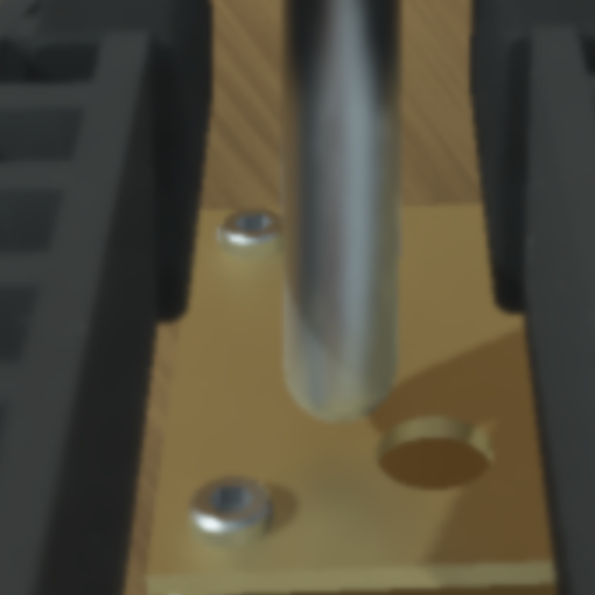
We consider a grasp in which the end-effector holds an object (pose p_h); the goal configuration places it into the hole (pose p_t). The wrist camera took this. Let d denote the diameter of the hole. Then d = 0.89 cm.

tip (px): [341, 410]
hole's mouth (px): [434, 452]
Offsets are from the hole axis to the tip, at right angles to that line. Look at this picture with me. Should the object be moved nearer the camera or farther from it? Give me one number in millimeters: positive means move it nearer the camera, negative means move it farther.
+0.9 mm
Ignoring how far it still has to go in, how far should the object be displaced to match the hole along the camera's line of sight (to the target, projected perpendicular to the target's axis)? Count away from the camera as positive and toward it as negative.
-0.9 mm
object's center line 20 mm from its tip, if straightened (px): [341, 168]
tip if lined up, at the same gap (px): [435, 416]
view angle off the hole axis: 55°
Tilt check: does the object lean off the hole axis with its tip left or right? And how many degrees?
0°
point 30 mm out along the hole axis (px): [439, 86]
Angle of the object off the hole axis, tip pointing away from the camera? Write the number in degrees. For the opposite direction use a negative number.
1
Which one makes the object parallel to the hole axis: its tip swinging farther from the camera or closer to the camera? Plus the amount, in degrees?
1° closer
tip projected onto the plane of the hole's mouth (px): [341, 446]
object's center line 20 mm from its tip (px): [341, 171]
